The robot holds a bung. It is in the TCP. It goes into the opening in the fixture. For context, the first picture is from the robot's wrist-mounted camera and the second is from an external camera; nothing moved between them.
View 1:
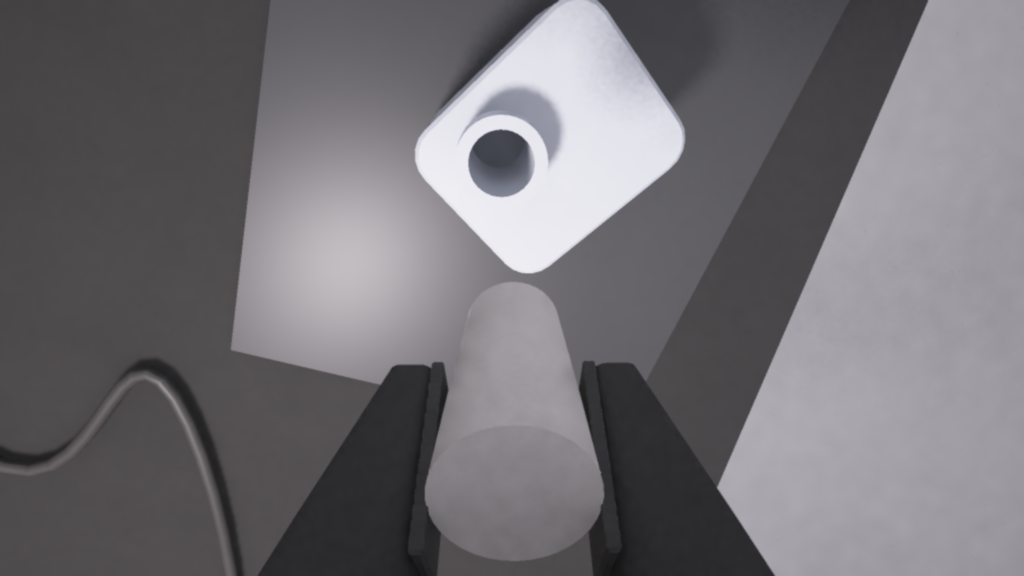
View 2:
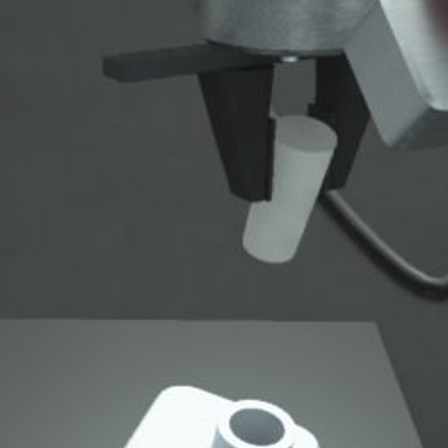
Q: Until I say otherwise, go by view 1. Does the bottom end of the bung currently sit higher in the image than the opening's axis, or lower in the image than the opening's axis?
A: Lower
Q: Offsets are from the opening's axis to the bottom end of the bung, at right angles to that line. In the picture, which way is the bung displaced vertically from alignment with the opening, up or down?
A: Down
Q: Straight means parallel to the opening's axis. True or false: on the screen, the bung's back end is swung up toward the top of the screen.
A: True
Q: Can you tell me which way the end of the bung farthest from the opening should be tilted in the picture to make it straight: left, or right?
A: Right
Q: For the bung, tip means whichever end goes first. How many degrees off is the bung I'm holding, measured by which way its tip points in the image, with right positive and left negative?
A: 3°
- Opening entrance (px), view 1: (501, 164)
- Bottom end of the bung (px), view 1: (513, 324)
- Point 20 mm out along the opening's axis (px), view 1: (504, 180)
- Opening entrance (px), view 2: (256, 426)
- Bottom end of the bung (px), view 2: (268, 245)
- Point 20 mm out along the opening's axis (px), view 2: (267, 383)
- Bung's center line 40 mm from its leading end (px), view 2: (301, 143)
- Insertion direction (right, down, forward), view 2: [-0.05, 0.73, 0.68]
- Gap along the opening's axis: 66 mm
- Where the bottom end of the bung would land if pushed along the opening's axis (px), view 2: (233, 395)
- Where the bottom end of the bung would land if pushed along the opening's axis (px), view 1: (501, 220)
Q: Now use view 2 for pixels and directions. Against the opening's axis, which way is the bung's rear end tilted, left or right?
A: Right
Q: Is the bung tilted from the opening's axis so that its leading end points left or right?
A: Left
